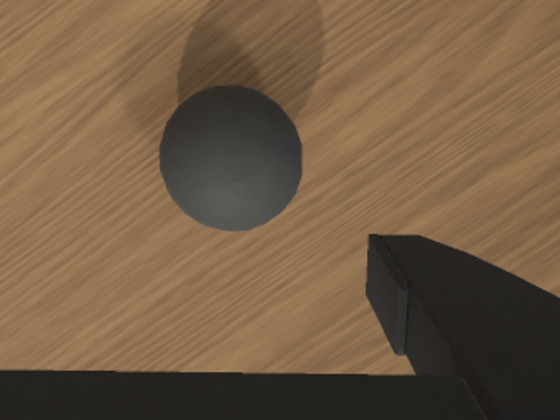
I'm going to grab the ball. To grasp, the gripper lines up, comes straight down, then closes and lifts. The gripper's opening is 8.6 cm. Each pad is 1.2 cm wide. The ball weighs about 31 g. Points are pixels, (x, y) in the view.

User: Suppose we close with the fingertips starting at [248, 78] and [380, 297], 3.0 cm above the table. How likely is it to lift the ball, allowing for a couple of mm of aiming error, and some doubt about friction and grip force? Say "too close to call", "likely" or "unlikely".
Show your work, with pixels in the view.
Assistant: Way in: clear.
The fingers overlap it by 1.3 cm from their tips.
They only catch its edge, so the first finger pushes it aside.
Answer: unlikely
